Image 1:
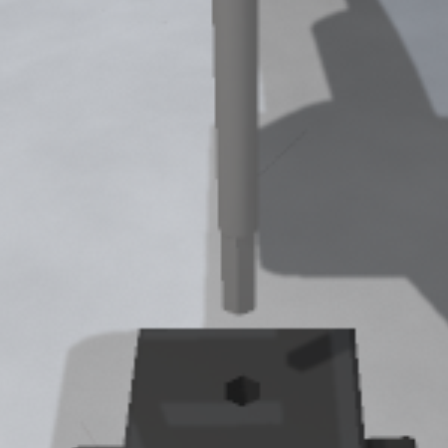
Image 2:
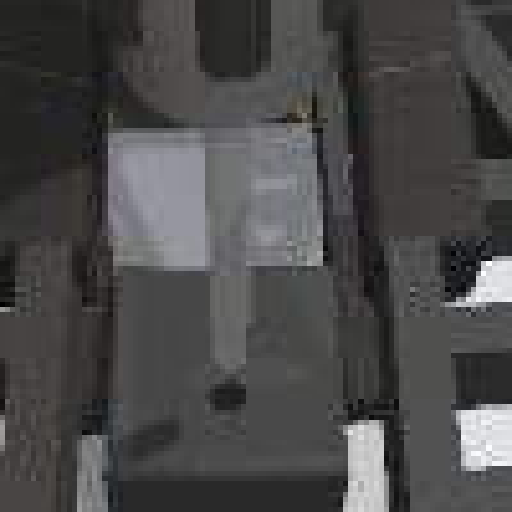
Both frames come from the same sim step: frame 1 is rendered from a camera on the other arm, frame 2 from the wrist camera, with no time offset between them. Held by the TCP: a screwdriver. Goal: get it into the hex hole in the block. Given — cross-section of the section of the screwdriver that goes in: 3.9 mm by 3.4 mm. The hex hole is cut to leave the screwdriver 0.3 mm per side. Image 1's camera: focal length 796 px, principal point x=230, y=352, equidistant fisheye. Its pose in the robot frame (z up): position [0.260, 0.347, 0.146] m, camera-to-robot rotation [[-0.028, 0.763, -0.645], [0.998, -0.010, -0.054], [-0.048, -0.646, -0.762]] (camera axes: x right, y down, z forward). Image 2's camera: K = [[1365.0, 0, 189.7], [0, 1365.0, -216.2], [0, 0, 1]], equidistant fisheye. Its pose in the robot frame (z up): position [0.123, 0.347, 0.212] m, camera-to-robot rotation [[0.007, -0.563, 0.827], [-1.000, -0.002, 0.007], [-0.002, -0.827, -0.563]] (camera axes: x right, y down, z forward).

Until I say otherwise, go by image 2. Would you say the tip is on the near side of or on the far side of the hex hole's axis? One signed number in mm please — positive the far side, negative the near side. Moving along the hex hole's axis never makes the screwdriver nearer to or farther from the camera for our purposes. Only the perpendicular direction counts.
-1.9

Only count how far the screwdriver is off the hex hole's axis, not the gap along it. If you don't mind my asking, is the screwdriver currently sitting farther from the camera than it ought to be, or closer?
closer

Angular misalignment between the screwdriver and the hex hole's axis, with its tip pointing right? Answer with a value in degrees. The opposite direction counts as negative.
1

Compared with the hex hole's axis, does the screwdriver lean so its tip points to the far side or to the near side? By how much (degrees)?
far side, 8 deg

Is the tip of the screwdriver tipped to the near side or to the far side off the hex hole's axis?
far side
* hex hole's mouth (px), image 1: x=242, y=391
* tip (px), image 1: x=239, y=305
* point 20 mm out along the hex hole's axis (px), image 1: x=237, y=265
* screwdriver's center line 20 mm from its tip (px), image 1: x=237, y=135
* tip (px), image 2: x=230, y=355
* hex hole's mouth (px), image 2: x=228, y=396
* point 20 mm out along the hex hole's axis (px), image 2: x=230, y=301
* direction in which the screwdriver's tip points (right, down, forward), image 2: [0.03, 0.74, 0.67]
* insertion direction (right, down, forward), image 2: [0.01, 0.83, 0.56]
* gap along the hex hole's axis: 12.3 mm
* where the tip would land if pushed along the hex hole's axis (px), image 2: x=229, y=410
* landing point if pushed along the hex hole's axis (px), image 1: x=242, y=378
